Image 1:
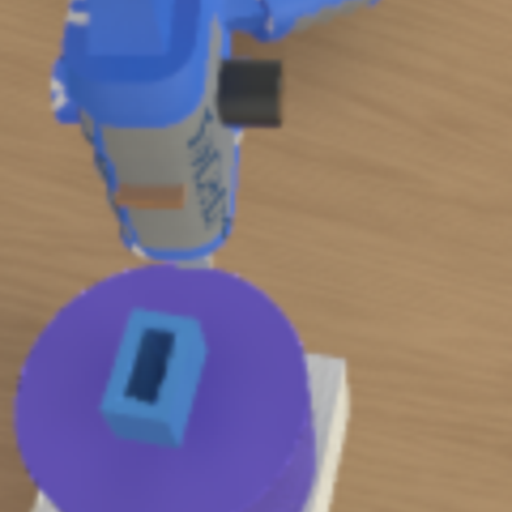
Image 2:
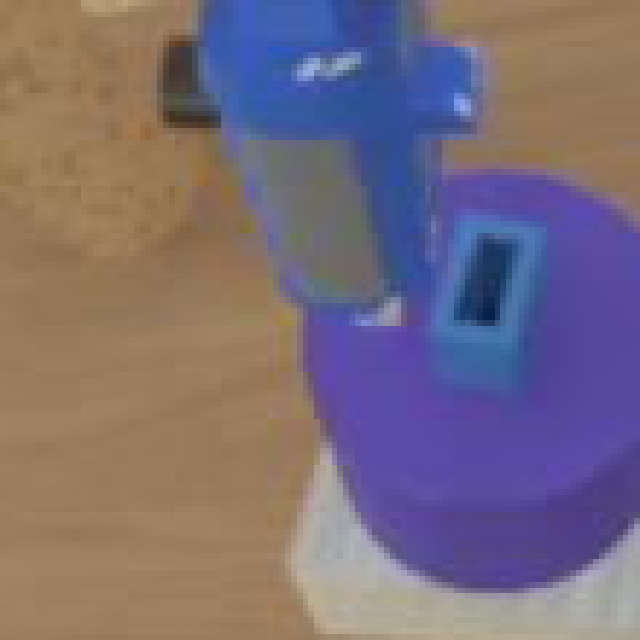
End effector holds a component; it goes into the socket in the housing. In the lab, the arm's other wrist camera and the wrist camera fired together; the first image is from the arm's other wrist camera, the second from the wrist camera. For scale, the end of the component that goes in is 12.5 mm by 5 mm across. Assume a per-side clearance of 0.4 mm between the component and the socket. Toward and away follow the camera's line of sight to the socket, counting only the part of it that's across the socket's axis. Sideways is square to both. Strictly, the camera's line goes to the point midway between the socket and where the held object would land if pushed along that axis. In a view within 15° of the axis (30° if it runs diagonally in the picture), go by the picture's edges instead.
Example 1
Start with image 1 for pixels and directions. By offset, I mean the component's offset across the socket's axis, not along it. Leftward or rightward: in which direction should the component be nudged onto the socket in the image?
Leftward
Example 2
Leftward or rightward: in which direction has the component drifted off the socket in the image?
Rightward
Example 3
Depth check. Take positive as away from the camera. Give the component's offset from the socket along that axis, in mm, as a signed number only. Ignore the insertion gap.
+8.0
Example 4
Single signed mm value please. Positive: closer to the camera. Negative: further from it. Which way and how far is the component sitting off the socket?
-8.0
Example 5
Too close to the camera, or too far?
Too far.
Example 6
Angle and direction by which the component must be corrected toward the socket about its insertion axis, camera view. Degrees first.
9.9° clockwise
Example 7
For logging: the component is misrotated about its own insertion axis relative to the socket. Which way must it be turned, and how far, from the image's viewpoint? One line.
clockwise 9.9 degrees
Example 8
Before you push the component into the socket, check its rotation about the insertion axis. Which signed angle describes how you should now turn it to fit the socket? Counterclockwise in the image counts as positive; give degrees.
-9.9°
